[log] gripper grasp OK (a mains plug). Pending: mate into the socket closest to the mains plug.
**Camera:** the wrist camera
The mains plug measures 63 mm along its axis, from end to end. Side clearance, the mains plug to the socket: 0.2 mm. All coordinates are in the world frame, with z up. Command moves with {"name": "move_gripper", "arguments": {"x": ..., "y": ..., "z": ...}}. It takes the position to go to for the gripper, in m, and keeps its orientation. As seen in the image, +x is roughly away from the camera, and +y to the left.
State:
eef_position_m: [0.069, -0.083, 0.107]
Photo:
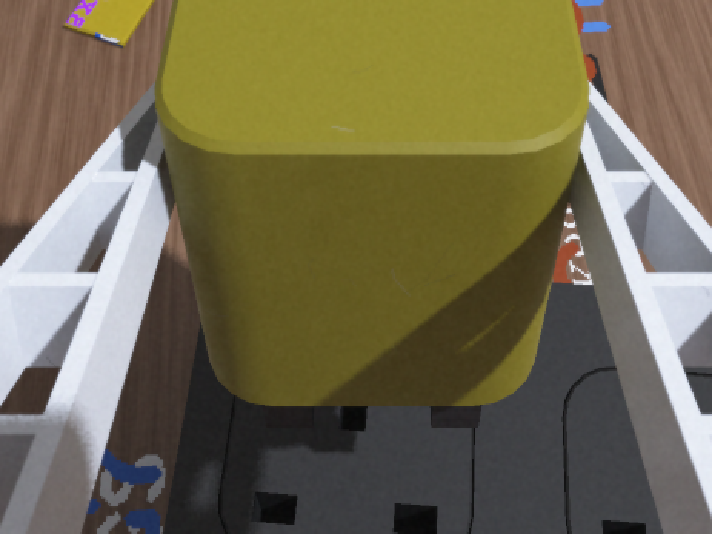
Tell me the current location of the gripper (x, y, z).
[0.069, -0.083, 0.107]
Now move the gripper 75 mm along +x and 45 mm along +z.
{"name": "move_gripper", "arguments": {"x": 0.144, "y": -0.083, "z": 0.152}}
